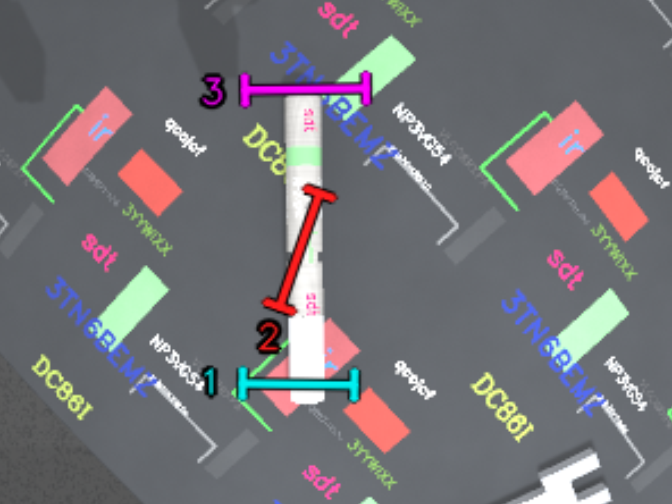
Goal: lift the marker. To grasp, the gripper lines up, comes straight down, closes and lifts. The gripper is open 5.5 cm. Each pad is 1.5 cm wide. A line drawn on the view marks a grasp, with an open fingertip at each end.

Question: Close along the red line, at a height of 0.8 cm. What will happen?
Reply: A finger hits the marker on the way in.
